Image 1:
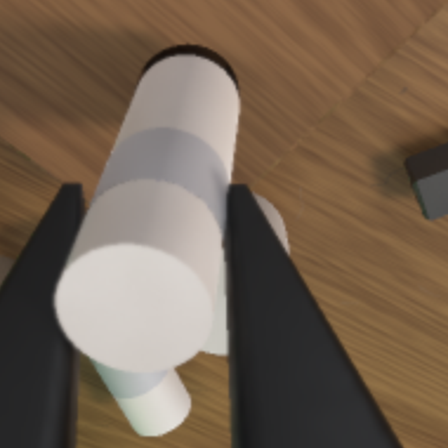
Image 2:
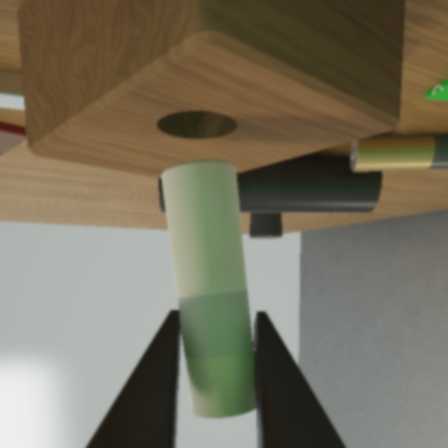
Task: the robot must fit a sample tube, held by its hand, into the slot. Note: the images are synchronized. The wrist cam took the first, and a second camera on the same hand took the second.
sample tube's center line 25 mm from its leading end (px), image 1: (172, 162)
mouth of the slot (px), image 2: (197, 126)
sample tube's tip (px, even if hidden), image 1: (187, 103)
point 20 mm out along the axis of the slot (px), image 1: (186, 137)
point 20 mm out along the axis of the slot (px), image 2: (198, 206)
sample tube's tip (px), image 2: (198, 168)
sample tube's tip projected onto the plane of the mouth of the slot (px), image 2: (197, 129)
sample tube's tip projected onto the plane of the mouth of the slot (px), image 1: (187, 84)

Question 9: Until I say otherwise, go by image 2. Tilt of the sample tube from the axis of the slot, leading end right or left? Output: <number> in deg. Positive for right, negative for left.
-6

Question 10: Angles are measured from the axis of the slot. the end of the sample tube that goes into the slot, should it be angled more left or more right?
right
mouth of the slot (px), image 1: (187, 94)
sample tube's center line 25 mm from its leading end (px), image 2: (209, 263)

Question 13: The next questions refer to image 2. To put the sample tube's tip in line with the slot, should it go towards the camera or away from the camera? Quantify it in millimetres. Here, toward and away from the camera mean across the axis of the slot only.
2 mm towards

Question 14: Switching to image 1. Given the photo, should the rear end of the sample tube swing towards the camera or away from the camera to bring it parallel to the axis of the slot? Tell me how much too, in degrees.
0°

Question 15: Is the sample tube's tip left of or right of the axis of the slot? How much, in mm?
0 mm
